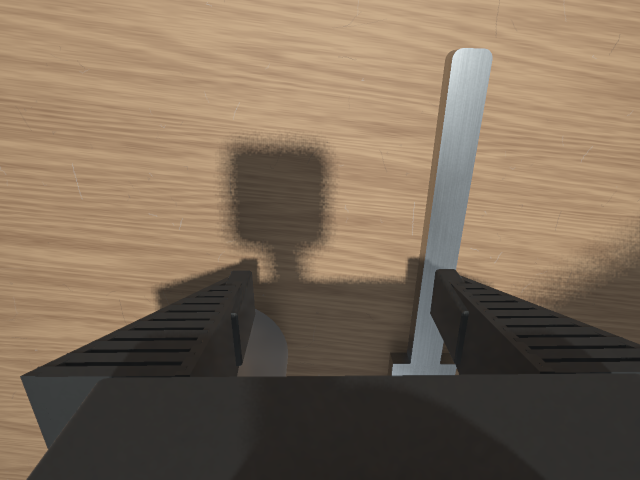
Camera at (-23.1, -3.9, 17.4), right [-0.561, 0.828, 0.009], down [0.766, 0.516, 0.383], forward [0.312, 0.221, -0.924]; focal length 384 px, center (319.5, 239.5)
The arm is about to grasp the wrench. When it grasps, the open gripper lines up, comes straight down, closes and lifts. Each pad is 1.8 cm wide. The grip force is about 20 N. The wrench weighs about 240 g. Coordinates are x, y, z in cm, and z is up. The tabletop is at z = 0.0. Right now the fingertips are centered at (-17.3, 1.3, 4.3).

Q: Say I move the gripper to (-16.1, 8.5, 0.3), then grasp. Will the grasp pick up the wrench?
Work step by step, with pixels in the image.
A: Open fingertips: (369, 337) and (498, 336)
Their height above the table: 0.3 cm
Way in: clear.
The fingers overlap it by 0.6 cm from their tips.
Width at the pads: 1.5 cm
Once gripped, the pads press on it head-on.
Weight: about 240 g
Center of mass: (434, 278), 3.7 cm horizontally from the middle of where it's gripped
The pads can hold that.
Answer: Yes

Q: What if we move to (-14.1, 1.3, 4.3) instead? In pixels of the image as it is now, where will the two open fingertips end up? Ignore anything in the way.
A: (215, 348) and (382, 347)

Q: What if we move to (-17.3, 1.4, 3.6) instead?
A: (258, 285) and (429, 284)
